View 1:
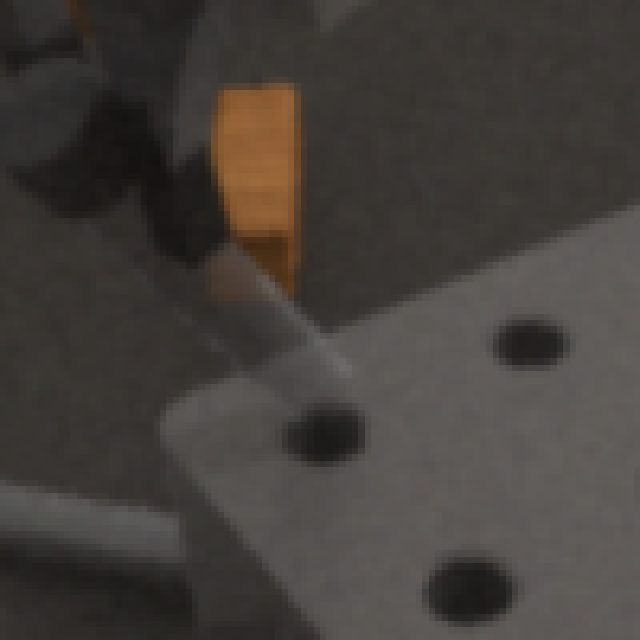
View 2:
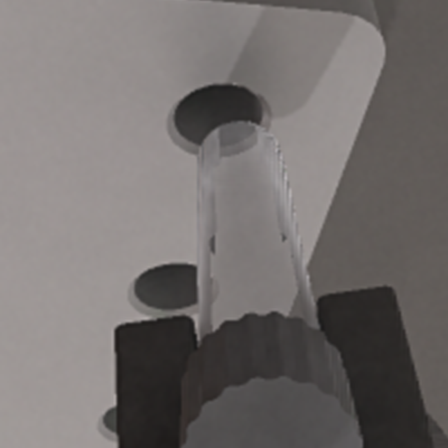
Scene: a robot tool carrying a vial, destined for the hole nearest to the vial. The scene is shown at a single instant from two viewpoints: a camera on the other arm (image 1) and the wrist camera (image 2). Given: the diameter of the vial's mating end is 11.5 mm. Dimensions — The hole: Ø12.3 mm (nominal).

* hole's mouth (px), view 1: (324, 432)
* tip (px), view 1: (318, 390)
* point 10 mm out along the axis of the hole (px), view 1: (320, 381)
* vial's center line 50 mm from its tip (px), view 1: (160, 234)
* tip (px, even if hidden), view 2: (240, 160)
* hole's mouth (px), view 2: (219, 121)
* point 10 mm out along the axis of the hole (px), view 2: (226, 175)
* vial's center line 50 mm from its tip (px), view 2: (256, 309)
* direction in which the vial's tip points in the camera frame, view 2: [-0.06, -0.31, 0.95]
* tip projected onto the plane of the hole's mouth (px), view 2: (235, 127)
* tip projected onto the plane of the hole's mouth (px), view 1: (321, 421)

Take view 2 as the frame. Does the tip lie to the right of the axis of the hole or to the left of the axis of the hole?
right

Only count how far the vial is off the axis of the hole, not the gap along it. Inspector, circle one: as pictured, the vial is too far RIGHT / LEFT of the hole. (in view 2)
Right

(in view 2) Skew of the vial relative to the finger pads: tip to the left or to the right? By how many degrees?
right, 0.8°

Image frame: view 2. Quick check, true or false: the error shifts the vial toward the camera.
False

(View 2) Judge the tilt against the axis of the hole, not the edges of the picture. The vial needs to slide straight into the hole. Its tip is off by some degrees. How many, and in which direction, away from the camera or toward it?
30.4 degrees, away from the camera.

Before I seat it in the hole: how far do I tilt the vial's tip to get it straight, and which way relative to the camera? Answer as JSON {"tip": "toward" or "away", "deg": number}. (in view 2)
{"tip": "toward", "deg": 30.4}

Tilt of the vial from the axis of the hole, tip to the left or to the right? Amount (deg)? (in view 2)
right, 0.9°

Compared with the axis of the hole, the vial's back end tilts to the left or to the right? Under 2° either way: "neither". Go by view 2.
neither

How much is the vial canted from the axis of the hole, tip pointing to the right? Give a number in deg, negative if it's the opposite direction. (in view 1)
20.7

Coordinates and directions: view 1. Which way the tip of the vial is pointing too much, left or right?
It points too much to the right.
